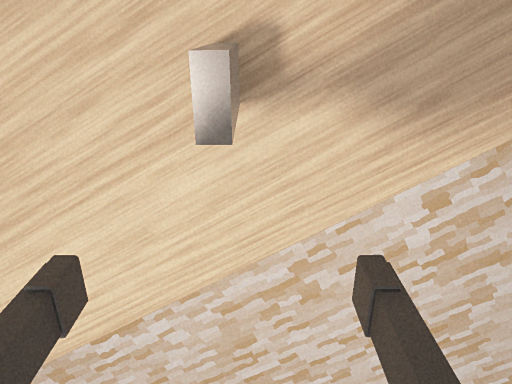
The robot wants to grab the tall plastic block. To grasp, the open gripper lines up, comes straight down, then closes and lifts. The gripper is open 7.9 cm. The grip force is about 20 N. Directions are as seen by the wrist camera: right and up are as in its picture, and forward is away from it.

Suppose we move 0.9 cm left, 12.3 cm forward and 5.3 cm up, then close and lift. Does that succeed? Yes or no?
No

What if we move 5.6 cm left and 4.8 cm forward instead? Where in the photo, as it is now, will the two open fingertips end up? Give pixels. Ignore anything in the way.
(3, 252) and (190, 252)

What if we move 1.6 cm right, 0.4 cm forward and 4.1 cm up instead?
(144, 142) and (403, 142)
